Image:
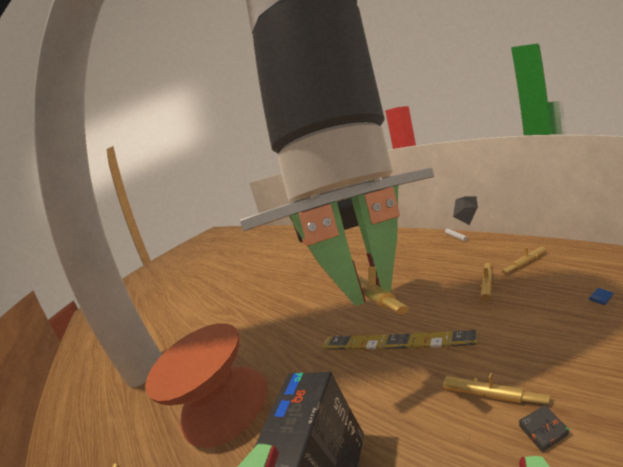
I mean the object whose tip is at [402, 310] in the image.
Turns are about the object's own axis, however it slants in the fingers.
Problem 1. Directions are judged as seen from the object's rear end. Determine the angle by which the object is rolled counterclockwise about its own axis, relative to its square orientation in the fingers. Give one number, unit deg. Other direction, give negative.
14
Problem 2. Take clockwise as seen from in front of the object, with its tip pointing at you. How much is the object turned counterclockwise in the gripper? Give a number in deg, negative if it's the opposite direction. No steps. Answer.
-14
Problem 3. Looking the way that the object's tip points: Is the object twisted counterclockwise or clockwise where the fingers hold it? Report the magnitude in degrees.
14° counterclockwise
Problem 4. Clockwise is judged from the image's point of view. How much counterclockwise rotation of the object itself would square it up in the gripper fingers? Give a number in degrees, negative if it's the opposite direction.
14
